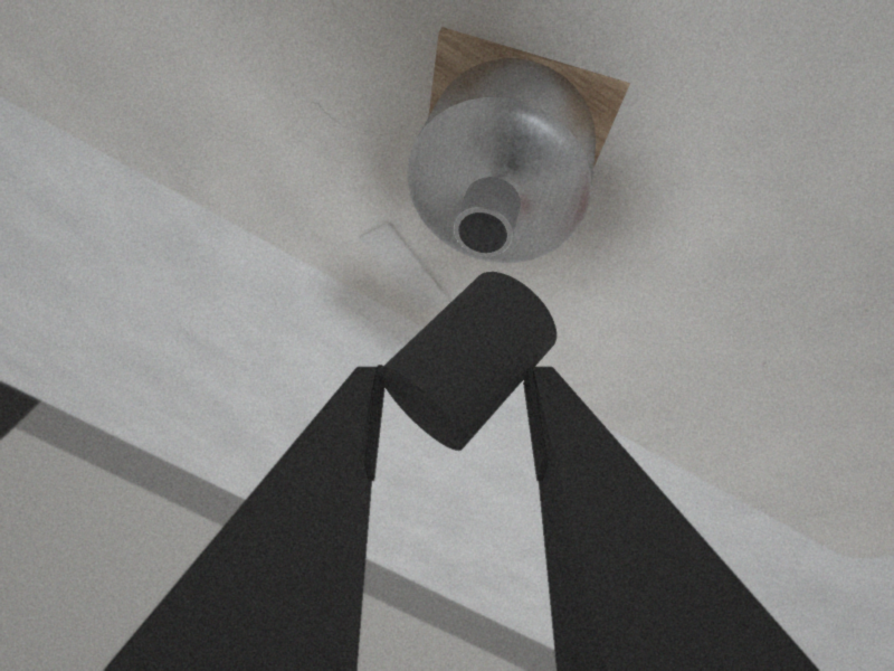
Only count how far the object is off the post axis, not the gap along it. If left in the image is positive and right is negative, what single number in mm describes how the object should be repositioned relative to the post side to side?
+12.2 mm

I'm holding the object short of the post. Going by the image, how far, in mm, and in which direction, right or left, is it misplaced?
12.2 mm, right

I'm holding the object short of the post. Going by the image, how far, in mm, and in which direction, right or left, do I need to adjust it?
12.2 mm, left

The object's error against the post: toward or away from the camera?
Toward

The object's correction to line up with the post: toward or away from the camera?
Away

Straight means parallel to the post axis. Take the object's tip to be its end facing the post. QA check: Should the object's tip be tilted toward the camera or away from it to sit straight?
The tip should be tilted 11.4° away from the camera.

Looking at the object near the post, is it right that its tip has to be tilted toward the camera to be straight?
No

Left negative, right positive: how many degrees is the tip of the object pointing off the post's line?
26.5°

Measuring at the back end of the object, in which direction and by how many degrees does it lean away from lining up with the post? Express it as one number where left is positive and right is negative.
+26.5°

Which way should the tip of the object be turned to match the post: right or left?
Left
